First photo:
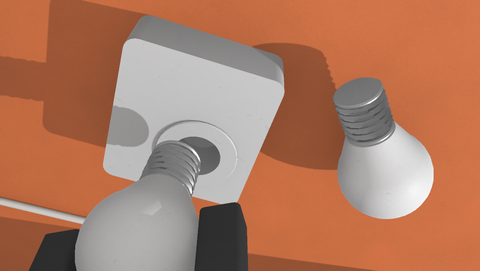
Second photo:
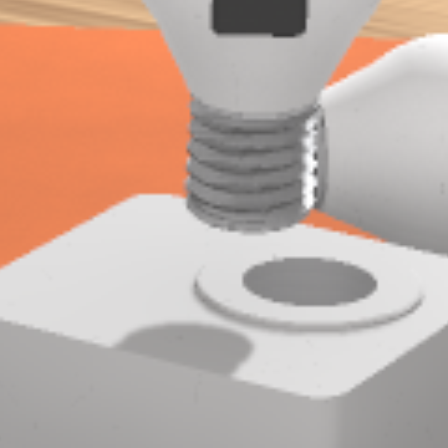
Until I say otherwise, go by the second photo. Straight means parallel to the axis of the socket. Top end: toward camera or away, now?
toward
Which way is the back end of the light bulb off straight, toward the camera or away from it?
Toward the camera, by 5°.
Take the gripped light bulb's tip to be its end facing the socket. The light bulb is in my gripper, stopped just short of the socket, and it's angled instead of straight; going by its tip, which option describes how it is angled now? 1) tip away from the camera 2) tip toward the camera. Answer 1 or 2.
1
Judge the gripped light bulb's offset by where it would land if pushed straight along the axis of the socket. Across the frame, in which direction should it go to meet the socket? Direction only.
right
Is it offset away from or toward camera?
Toward
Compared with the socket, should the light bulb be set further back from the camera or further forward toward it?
Further back
